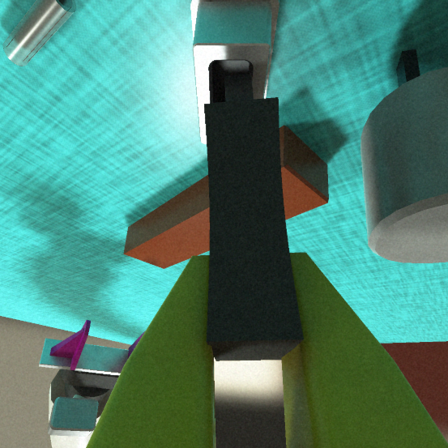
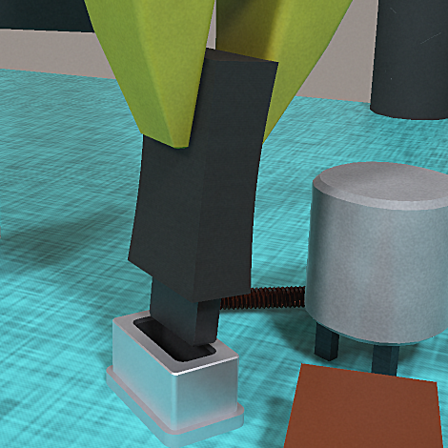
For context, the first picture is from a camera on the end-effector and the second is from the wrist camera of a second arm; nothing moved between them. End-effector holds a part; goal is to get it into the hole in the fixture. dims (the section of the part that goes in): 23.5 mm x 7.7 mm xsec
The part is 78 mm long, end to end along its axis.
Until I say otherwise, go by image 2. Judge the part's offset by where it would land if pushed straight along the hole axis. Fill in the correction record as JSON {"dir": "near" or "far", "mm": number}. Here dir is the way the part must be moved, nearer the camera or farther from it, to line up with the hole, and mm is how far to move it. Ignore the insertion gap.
{"dir": "near", "mm": 1.3}
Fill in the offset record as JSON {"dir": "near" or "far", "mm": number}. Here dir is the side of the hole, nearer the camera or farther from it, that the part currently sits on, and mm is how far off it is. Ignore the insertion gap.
{"dir": "far", "mm": 1.3}
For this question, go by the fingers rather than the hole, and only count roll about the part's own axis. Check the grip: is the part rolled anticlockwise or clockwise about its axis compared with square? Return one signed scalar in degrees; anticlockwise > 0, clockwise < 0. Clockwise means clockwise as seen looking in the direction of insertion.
2
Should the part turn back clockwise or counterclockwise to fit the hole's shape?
clockwise
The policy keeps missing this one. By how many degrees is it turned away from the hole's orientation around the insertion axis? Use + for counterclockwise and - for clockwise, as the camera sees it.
2°
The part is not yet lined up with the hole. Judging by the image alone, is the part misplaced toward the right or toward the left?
Toward the right
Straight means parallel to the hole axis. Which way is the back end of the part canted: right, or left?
It's canted right.
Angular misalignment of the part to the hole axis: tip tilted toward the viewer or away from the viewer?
toward
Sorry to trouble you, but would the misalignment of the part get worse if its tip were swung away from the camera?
No
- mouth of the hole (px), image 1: [229, 103]
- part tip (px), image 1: [237, 107]
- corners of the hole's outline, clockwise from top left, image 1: [211, 62], [250, 63], [244, 134], [213, 134]
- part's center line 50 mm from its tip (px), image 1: [245, 248]
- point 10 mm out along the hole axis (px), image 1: [227, 127]
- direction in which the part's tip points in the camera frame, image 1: [-0.01, -0.95, 0.32]
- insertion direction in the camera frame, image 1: [0.08, -0.95, 0.31]
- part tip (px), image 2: [181, 328]
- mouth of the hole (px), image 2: [173, 336]
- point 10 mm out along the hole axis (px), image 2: [173, 304]
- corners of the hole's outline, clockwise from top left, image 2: [134, 321], [166, 313], [215, 351], [180, 361]
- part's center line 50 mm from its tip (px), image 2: [198, 158]
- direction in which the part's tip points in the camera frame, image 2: [-0.08, 0.96, 0.25]
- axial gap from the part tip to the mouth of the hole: 1.7 mm
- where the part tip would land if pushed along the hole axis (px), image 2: [181, 334]
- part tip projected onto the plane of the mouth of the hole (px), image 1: [238, 103]
